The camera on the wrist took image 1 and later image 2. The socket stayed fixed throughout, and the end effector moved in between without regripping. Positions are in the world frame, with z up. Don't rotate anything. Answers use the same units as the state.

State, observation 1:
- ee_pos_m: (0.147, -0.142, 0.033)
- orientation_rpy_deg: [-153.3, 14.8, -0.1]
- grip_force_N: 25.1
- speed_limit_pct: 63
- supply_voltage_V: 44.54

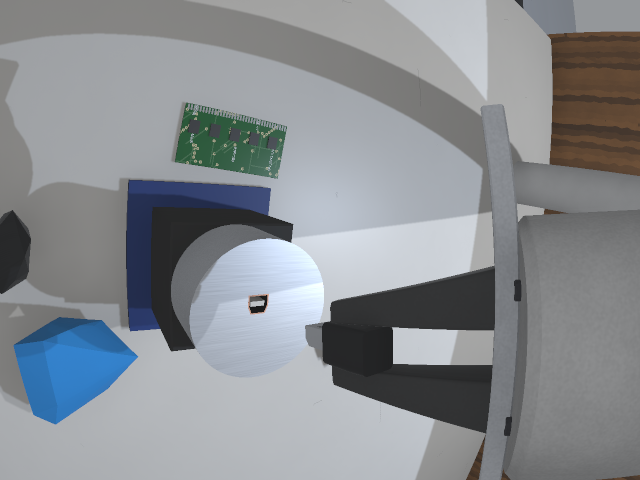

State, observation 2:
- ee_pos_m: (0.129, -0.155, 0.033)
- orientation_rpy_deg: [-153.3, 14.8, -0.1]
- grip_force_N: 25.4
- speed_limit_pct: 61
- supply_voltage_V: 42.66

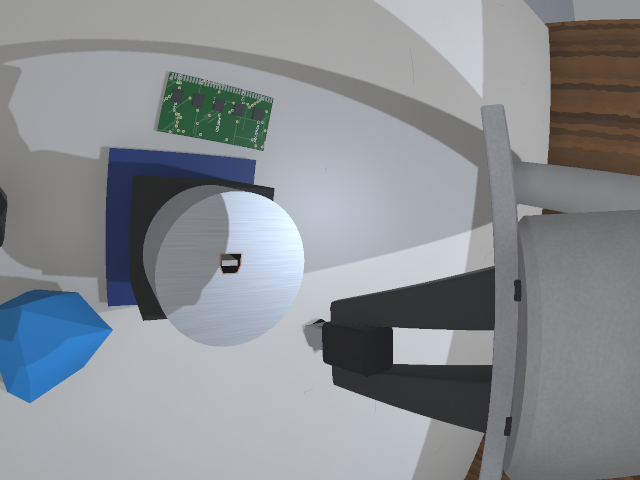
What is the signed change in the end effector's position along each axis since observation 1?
(-0.018, -0.013, 0.000)
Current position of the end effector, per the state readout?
(0.129, -0.155, 0.033)
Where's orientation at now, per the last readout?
[-153.3, 14.8, -0.1]
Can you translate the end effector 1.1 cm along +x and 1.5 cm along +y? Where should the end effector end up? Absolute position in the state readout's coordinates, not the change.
(0.140, -0.140, 0.033)
